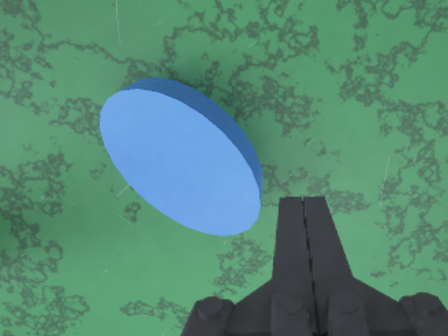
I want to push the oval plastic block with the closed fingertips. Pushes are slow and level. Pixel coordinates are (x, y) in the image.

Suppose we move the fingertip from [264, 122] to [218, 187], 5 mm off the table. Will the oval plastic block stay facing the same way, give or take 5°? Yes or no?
No
